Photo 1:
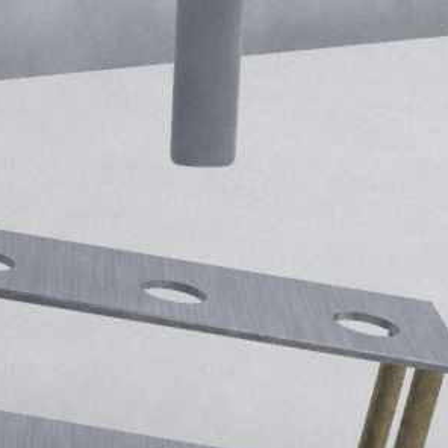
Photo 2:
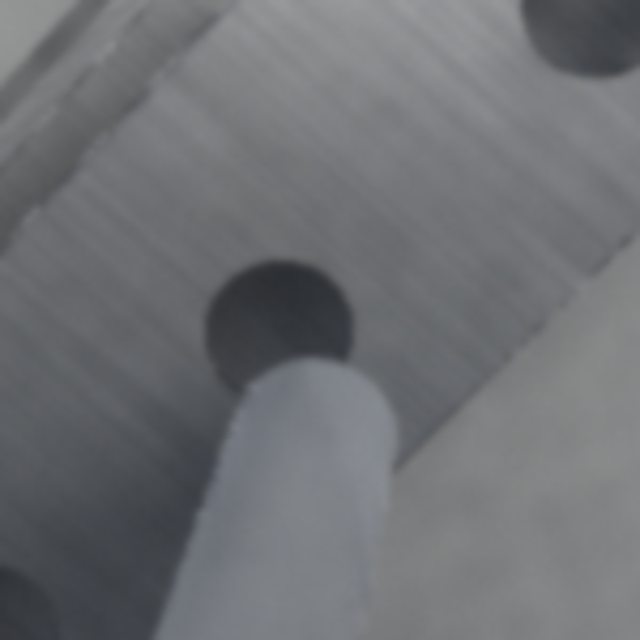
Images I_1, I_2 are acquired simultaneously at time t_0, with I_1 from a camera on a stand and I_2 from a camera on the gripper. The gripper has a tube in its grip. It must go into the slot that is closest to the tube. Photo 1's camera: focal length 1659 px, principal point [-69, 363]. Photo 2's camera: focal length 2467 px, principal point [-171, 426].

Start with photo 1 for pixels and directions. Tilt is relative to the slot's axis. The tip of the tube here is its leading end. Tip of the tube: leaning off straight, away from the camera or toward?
Toward
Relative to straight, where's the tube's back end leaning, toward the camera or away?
It's leaning away from the camera.
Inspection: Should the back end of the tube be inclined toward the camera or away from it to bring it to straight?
The back end should be inclined 5° toward the camera.
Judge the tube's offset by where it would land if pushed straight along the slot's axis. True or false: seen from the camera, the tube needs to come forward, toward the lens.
False
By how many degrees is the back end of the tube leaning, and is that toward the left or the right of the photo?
9°, toward the left.
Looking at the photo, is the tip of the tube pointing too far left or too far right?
It's pointing too far right.
